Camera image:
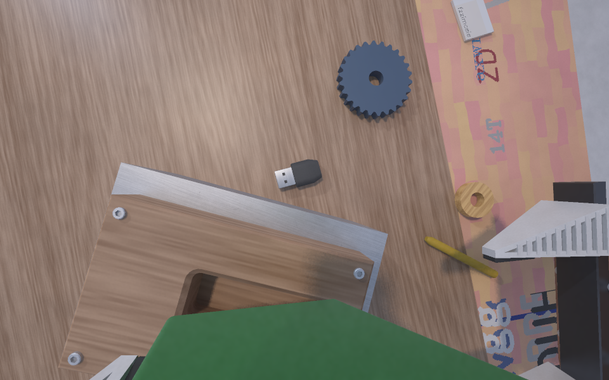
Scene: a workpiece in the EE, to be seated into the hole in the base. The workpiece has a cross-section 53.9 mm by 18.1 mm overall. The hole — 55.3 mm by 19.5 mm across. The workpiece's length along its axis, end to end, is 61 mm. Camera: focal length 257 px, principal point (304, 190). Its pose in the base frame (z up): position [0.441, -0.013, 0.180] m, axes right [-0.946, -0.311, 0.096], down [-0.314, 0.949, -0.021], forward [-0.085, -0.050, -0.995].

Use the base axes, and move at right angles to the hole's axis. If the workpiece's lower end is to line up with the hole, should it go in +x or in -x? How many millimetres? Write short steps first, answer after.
Move right ≈ -1.9 mm, along [-0.99, -0.17, 0.00]
Move away from the camera ≈ 1.4 mm, along [-0.17, 0.99, 0.00]
x: -1.9 × -0.99 + 1.4 × -0.17 = 1.6 mm
So: +x, 1.6 mm
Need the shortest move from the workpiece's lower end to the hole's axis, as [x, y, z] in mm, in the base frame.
[1.6, 1.7, 0.0]
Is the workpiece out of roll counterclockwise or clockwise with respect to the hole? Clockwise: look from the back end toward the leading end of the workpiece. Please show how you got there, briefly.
Across its leading end, its midline runs from (162, 352) to (340, 326)
Matched to the hole, that would run from (168, 325) to (338, 348)
So it's rolled about 14° counterclockwise
So: counterclockwise
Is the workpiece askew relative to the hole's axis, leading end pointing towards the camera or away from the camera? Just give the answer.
away
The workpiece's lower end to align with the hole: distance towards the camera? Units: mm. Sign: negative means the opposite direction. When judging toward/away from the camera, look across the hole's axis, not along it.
-1.4
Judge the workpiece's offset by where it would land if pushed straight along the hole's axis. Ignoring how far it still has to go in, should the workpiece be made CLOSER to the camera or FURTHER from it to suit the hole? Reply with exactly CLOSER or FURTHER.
FURTHER
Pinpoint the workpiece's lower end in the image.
(261, 338)
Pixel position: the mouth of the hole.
(259, 315)
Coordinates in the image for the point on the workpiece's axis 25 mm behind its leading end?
(282, 375)
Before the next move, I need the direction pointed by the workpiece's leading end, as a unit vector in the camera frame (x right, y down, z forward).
[-0.34, 0.20, 0.92]
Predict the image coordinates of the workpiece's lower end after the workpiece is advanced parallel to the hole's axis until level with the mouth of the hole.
(264, 312)
